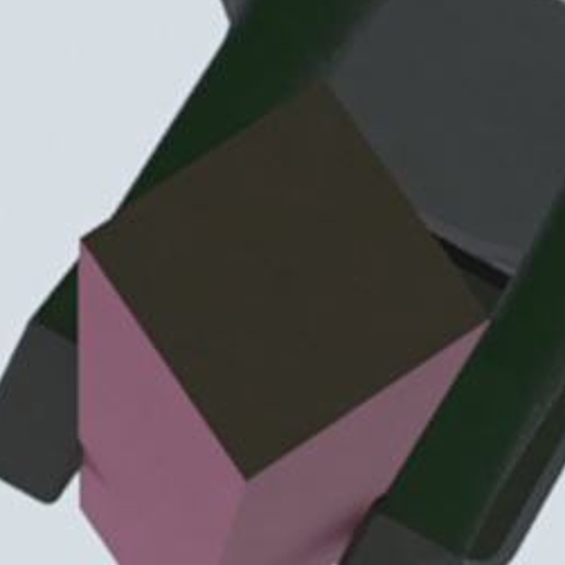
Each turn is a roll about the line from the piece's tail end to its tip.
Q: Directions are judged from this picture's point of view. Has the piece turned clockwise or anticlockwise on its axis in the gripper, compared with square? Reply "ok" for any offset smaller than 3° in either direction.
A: clockwise
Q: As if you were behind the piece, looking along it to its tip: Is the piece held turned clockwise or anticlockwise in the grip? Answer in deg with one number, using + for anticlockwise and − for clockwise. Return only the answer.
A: 27
